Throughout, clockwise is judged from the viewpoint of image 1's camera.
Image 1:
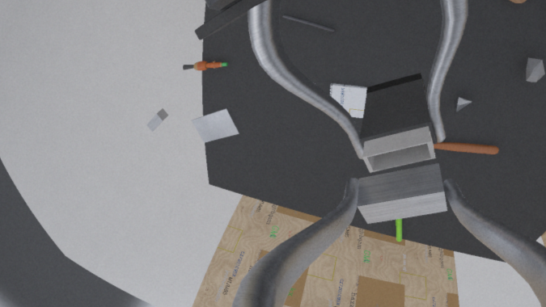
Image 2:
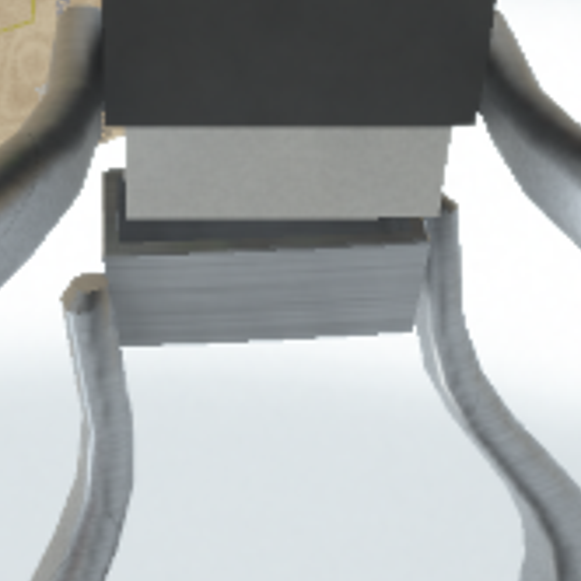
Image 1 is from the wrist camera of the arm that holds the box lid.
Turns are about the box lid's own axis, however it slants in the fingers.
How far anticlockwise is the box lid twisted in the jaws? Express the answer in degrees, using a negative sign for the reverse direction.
+17.1
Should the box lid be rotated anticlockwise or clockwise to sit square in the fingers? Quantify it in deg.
17.1 degrees clockwise
